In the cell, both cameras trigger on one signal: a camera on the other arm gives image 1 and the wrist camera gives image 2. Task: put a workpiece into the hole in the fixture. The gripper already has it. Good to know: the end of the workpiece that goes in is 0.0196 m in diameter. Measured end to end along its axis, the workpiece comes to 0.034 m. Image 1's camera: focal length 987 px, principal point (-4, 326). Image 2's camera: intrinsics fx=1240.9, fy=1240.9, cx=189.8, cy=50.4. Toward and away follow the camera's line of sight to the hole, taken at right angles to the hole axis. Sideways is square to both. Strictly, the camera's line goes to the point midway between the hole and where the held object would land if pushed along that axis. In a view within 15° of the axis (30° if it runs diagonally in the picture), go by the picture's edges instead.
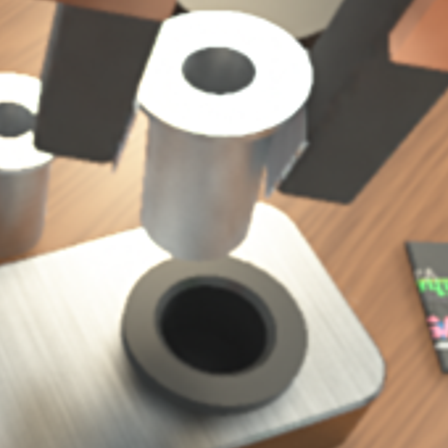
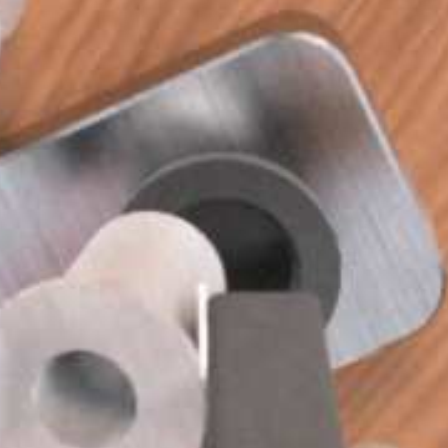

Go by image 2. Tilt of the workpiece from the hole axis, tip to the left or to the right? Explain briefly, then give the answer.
Tip at (152, 281)
30 mm back along its center line: (93, 385)
If it were straight, that would be at (119, 386)
The difference has a component of 26.4 px to the left
At about 9.1 px/mm, that's 26.4 / 9.1 = 2.9 mm
Its back end leans asin(2.9 / 30) = 6° that way, so its tip points to the right
So: right
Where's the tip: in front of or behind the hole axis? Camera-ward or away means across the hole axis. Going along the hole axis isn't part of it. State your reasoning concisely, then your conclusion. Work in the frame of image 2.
Image 2: tip at (152, 281), hole at (223, 272)
Image 1: tip at (195, 217), hole at (215, 324)
Let g be the gap along the axis, d the offset away from image 2's camera, and s the offset to the right in image 2
s ≈ -9.5 mm
In image 2 it looks 2.9 mm out along the axis: 0.38 g + 0.92 d + 0.06 s = 2.9
In image 1 it looks 16.4 mm out along the axis: 0.6 g - 0.8 d + 0.08 s = 16.4
Solving: g = 21.7 mm, d = -5.2 mm
So: in front
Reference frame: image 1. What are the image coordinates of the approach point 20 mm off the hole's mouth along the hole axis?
(240, 260)
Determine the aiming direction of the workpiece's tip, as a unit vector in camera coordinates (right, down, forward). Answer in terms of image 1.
[0.06, 0.56, 0.82]
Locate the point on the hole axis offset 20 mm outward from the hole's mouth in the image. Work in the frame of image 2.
(214, 327)
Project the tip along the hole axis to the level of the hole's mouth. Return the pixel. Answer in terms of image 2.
(169, 226)
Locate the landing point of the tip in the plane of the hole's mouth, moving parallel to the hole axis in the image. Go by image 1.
(173, 290)
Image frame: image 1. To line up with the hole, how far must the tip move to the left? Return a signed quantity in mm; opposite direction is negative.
-9.7
